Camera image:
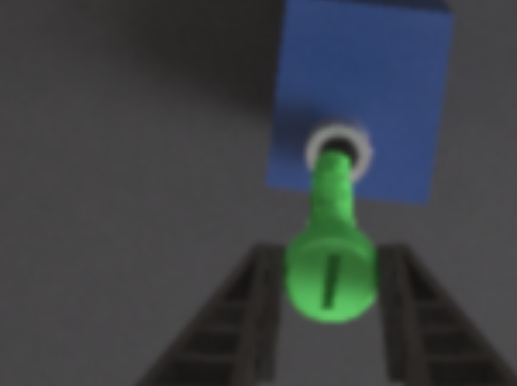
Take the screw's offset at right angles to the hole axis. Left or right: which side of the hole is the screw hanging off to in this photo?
left
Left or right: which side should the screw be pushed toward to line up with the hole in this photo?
right
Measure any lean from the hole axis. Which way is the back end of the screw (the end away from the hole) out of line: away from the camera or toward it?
Away from the camera
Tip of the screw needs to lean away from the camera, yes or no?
Yes
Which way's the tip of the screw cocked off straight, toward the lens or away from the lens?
Toward
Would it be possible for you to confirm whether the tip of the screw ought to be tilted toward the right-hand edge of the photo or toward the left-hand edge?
It ought to be tilted toward the right-hand edge.
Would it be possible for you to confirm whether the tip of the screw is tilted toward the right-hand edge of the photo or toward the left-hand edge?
It is tilted toward the left-hand edge.
